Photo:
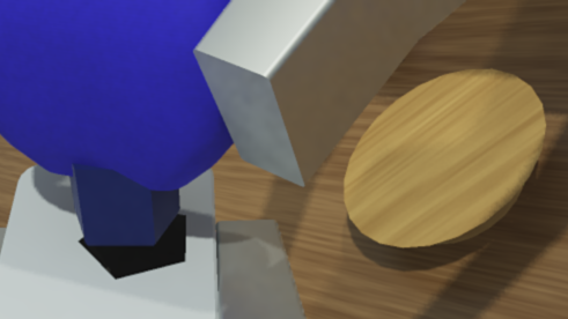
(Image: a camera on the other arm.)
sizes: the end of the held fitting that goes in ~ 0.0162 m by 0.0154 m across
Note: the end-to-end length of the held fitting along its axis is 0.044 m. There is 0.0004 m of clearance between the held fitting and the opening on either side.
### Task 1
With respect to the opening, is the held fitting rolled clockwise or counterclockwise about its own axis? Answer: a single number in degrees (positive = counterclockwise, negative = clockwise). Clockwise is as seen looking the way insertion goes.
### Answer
-20
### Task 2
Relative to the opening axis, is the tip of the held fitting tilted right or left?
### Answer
left
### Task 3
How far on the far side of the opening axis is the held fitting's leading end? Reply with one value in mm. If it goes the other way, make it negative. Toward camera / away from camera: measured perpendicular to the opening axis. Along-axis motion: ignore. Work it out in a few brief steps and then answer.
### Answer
Tip at (126,221), opening at (137,239)
Gap along the axis ≈ 1.8 mm
Pushed straight in, it lands at (127,230)
Its miss has a component of 9.8 px farther from the camera
Scale that way ≈ 4.33 px/mm
Offset = 9.8 / 4.33 = 2.3 mm
Answer: 2.3
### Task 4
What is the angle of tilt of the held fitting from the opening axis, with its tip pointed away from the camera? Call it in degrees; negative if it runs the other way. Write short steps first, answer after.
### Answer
Tip at (126,221)
30 mm back along its center line: (104,19)
If it were straight, that would be at (97,34)
The difference has a component of 17.0 px farther from the camera
At about 3.81 px/mm, that's 17.0 / 3.81 = 4.5 mm
Its rear end leans asin(4.5 / 30) = 9° that way, so its tip points closer to the camera
Answer: -9
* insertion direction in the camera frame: [-0.01, 0.68, 0.73]
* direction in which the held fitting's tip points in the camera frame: [-0.02, 0.78, 0.62]
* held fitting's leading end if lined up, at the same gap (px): (136,230)
